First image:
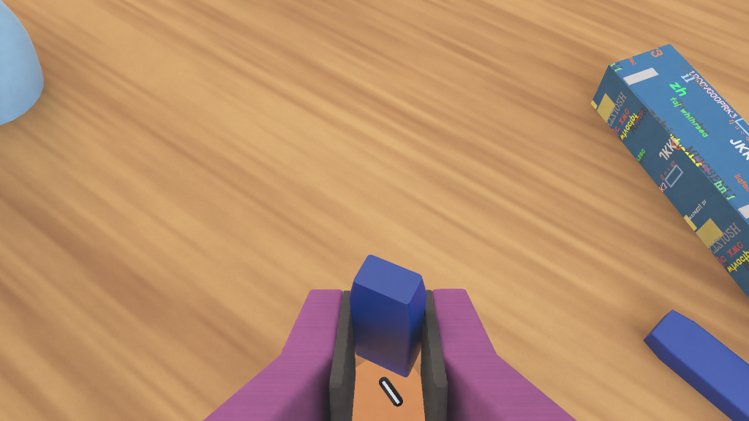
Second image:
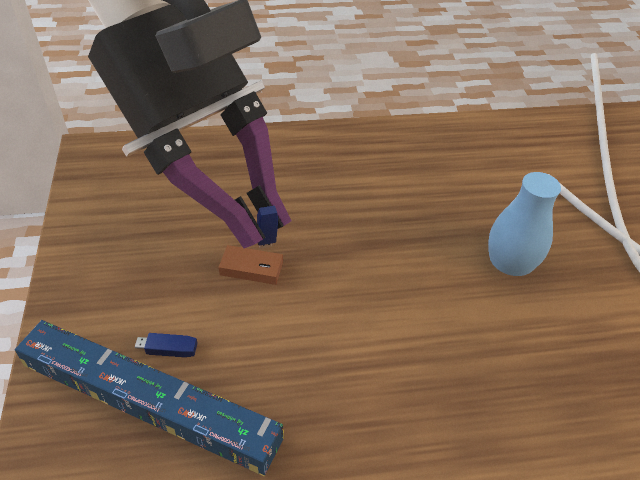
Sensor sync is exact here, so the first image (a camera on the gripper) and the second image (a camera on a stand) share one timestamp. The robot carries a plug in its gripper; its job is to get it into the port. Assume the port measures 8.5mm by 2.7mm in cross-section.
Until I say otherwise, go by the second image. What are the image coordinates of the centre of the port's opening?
[264, 265]
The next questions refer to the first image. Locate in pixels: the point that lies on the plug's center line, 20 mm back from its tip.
[387, 325]
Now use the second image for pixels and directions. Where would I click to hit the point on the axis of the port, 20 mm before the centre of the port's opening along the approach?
[263, 246]
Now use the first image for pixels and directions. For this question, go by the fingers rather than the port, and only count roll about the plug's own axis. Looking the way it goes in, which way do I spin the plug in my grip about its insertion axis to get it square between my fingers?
Counterclockwise
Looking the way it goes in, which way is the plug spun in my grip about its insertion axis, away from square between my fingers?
Clockwise
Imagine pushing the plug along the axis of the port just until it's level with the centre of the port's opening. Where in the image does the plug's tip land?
[387, 386]
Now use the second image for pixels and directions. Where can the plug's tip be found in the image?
[265, 246]
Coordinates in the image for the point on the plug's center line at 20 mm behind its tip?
[266, 228]
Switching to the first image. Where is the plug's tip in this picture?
[387, 364]
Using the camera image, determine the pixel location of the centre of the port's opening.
[390, 391]
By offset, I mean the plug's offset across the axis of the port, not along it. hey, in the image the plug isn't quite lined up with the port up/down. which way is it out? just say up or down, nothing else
up
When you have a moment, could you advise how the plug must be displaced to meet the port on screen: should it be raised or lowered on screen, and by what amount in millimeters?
Lowered, 1.2 mm
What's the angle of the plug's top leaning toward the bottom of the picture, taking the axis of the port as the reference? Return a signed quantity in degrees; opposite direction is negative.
-6
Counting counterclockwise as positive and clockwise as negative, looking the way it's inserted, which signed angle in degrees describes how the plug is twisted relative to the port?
28°
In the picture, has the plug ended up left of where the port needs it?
Yes
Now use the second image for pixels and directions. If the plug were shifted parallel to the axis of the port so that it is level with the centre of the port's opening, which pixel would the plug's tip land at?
[266, 265]
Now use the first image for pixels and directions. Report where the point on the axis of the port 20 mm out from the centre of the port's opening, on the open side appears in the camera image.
[391, 370]
